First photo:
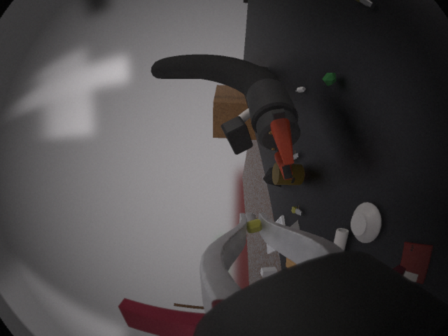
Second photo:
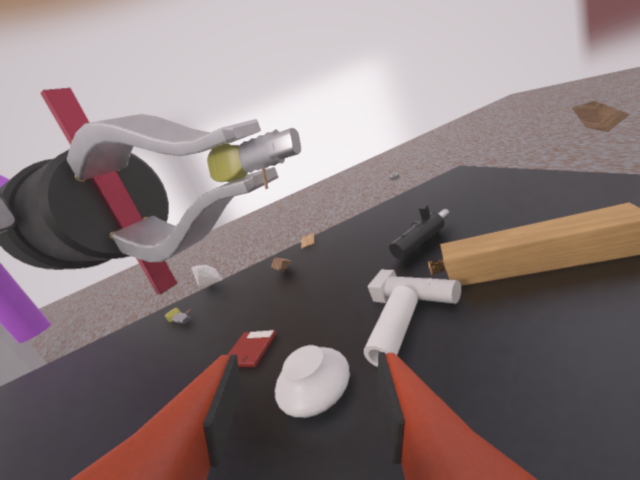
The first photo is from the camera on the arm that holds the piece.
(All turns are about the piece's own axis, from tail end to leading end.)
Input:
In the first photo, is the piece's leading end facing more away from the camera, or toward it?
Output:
away

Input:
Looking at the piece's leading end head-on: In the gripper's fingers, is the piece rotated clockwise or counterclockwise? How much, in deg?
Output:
clockwise, 16°

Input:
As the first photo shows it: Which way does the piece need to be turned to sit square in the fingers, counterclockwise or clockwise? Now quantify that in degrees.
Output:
clockwise, 16°

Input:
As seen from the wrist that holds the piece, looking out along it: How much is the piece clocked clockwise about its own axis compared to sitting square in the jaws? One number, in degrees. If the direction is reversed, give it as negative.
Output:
-16
